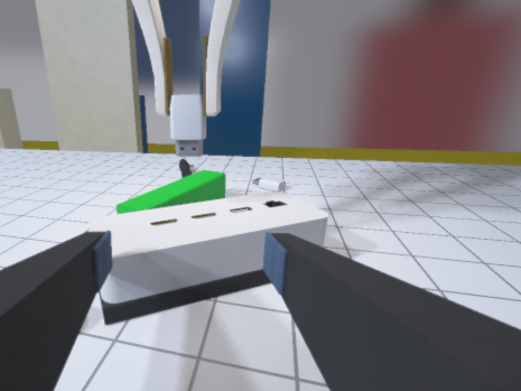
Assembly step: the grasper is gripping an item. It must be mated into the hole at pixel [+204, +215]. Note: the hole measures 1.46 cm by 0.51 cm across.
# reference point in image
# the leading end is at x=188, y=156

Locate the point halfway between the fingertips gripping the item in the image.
x=187, y=115

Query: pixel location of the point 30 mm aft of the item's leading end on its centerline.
x=188, y=95

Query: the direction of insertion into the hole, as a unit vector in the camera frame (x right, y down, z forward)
[0.02, 0.93, 0.36]

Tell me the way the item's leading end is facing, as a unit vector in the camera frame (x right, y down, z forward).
[0.02, 0.94, 0.34]

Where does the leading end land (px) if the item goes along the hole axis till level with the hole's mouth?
x=189, y=211

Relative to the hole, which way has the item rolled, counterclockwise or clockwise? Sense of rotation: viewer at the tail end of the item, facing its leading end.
clockwise

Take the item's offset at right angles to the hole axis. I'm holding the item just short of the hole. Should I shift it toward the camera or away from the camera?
I should shift it toward the camera.

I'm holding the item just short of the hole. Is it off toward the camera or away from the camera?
It's off away from the camera.
